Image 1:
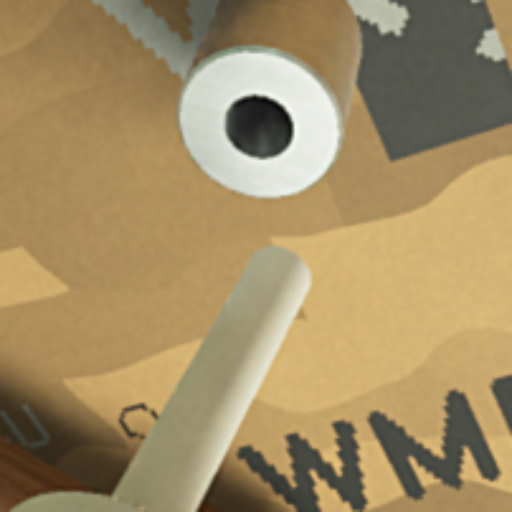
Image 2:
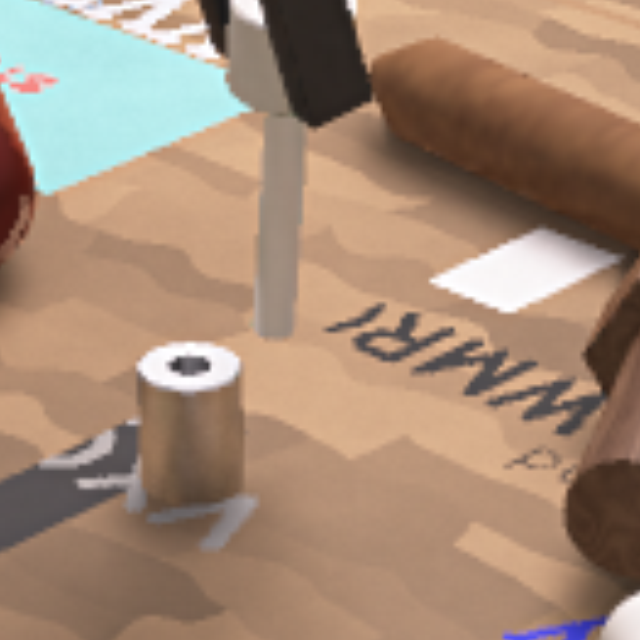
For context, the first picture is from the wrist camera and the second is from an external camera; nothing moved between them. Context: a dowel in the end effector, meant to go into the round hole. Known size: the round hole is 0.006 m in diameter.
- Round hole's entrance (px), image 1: (259, 127)
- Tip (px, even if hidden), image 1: (281, 271)
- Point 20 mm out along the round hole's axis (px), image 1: (218, 254)
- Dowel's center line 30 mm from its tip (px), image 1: (161, 491)
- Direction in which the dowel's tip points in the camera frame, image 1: [0.19, -0.63, 0.75]
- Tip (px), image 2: (273, 329)
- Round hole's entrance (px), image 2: (189, 365)
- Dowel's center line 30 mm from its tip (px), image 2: (284, 143)
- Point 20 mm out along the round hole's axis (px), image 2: (185, 231)
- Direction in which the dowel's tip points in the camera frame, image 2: [0.03, 0.85, 0.52]
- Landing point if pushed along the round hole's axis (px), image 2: (273, 342)
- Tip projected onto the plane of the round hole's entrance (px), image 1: (284, 259)
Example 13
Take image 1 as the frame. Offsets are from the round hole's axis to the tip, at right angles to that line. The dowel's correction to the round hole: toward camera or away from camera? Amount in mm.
Toward camera, 12.0 mm.
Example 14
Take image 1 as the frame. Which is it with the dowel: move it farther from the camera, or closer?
Move it closer to the camera, 12.0 mm.
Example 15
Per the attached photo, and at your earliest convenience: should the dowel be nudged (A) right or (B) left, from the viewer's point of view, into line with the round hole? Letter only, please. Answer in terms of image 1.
B
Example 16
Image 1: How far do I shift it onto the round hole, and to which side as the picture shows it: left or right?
5.2 mm to the left
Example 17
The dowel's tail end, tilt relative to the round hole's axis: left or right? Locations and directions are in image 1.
Left
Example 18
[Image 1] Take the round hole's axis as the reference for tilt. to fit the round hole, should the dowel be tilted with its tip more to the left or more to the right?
left
